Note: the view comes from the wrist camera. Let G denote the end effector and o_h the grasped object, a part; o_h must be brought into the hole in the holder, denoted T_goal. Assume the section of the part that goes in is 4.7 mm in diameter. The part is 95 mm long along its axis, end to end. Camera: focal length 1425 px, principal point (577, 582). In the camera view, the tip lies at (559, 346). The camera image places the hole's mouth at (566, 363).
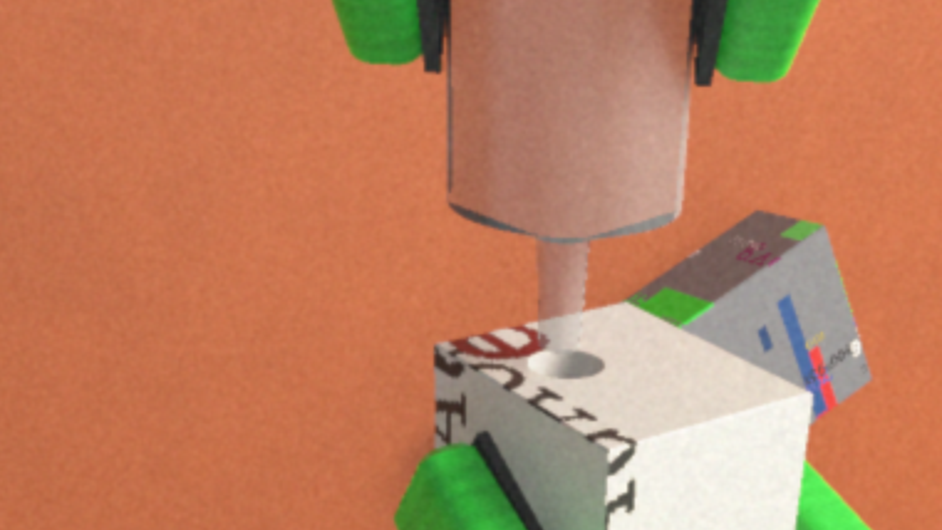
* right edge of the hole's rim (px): (605, 365)
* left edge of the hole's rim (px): (527, 362)
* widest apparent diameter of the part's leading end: 41 px
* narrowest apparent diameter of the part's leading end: 15 px
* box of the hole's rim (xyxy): [527, 349, 605, 378]
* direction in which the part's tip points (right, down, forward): [-0.04, 0.86, 0.51]
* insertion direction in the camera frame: [-0.04, 0.86, 0.51]
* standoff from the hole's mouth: 2.1 mm
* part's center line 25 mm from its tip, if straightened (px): (569, 64)
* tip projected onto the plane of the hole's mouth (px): (558, 367)

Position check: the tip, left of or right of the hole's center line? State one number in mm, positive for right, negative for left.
-0.8

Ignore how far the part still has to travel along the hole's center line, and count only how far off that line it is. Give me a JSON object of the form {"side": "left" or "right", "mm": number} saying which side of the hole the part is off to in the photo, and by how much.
{"side": "left", "mm": 0.8}

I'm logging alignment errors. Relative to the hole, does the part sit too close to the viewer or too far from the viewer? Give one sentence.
It sits too close to the viewer.

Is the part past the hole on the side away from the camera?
No

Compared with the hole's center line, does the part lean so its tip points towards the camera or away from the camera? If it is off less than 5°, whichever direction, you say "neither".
neither
